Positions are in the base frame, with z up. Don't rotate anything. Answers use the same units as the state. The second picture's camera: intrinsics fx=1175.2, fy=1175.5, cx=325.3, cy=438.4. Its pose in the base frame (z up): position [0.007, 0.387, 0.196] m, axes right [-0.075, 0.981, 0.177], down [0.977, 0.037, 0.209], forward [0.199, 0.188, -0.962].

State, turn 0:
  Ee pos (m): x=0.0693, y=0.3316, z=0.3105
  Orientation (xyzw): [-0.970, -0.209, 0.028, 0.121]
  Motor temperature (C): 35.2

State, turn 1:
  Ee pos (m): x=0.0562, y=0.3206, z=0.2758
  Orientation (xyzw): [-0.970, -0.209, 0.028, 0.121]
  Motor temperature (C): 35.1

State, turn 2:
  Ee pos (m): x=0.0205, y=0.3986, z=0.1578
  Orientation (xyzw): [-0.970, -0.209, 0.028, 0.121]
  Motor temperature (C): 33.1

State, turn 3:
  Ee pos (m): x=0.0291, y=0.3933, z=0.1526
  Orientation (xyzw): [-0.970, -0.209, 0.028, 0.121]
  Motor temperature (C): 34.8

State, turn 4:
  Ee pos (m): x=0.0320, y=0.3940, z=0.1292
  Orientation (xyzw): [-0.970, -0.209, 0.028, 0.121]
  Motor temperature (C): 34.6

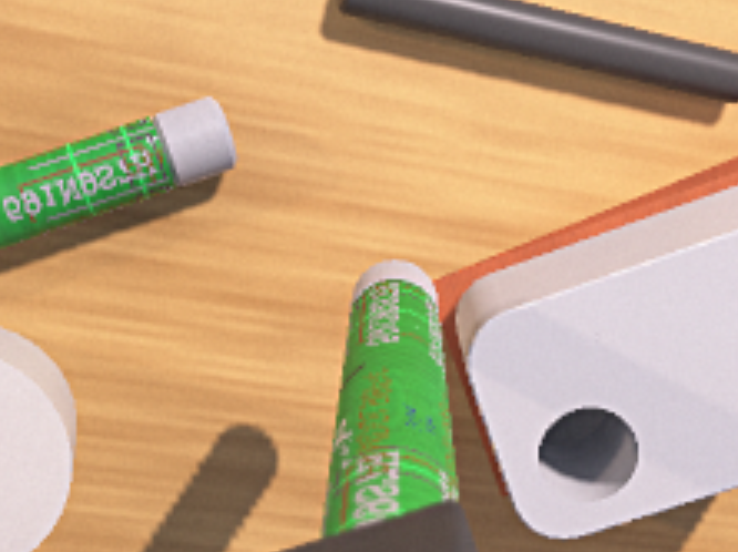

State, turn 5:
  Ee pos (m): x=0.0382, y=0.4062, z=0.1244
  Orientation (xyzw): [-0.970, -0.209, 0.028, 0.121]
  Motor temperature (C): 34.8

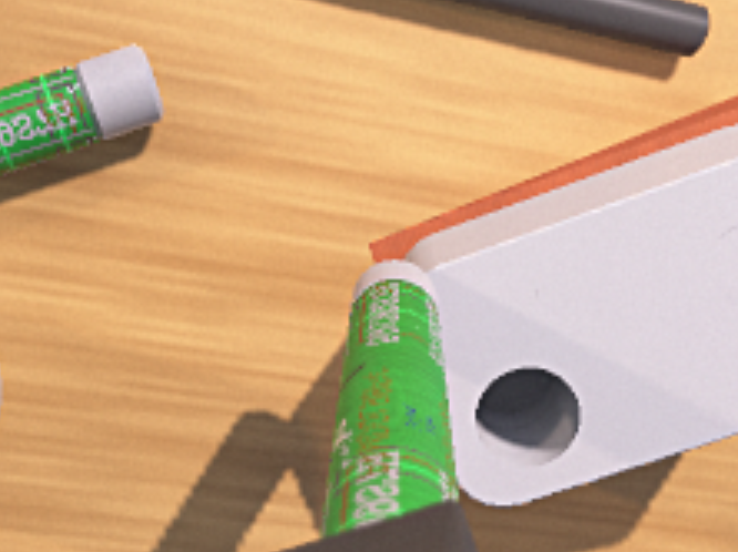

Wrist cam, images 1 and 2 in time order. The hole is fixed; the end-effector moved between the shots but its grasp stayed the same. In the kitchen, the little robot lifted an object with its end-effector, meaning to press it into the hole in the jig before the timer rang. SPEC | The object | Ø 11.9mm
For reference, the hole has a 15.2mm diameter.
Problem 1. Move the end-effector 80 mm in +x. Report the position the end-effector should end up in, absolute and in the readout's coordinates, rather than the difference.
x=0.1182, y=0.4062, z=0.1244
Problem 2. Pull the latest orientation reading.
[-0.970, -0.209, 0.028, 0.121]
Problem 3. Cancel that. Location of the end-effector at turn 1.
x=0.0562, y=0.3206, z=0.2758
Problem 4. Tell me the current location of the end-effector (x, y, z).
x=0.0382, y=0.4062, z=0.1244
